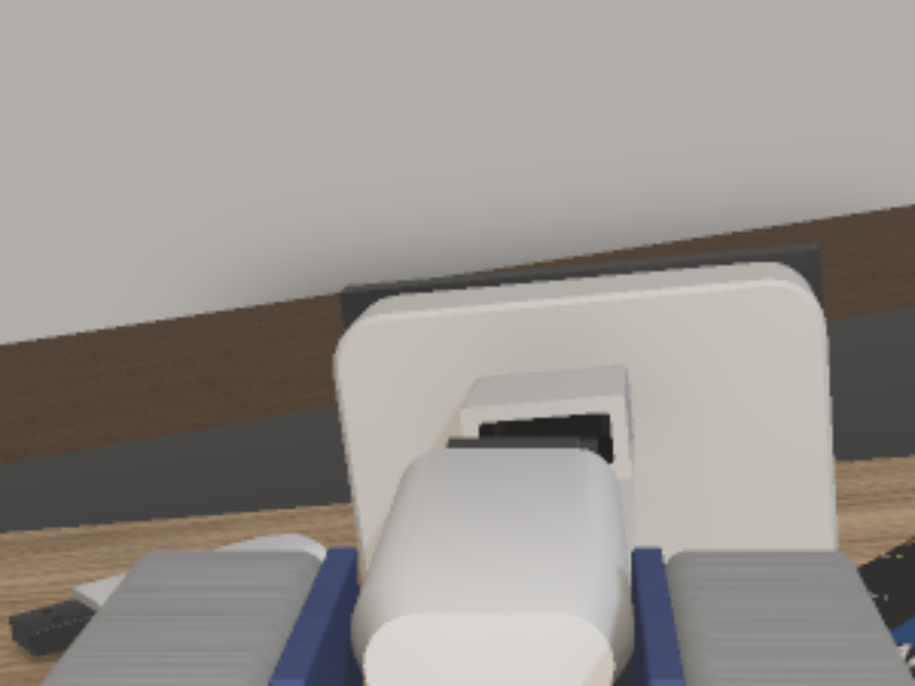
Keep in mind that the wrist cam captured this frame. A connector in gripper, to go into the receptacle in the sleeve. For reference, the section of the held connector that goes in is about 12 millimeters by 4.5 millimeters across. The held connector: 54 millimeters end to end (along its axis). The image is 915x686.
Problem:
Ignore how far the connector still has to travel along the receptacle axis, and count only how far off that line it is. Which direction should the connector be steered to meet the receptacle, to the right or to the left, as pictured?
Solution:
It should be steered to the right.

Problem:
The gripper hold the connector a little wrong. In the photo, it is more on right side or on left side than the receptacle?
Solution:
Left side

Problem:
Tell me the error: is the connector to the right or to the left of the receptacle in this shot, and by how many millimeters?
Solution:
To the left, 3 millimeters

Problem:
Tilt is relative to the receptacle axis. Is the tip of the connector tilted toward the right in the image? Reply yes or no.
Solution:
no

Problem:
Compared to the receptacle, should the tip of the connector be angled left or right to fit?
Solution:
Right.

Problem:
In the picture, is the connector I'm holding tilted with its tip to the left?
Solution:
Yes

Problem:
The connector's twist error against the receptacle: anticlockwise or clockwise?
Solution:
The twist error is clockwise.

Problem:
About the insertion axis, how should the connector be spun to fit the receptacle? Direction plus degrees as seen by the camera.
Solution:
CCW 6°
